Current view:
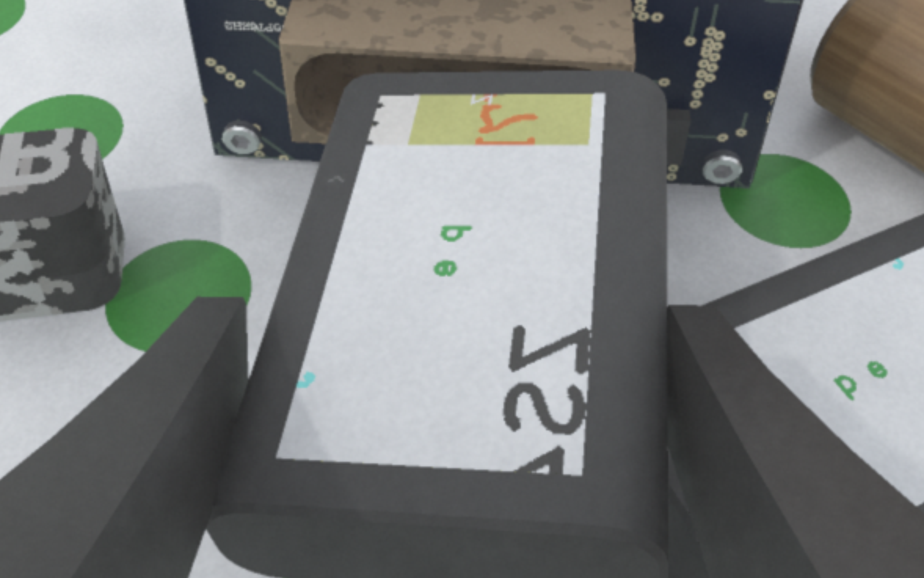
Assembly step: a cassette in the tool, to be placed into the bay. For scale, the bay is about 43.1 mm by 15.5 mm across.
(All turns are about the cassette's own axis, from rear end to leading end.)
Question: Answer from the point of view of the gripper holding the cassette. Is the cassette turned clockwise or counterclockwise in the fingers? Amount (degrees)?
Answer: counterclockwise, 9°
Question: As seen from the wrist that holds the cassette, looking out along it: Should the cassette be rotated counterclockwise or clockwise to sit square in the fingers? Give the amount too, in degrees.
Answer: clockwise, 9°
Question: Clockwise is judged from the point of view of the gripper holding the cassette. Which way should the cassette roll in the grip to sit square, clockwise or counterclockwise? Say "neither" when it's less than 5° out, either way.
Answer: clockwise
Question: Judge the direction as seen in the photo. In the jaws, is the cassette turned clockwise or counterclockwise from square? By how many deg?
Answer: counterclockwise, 9°
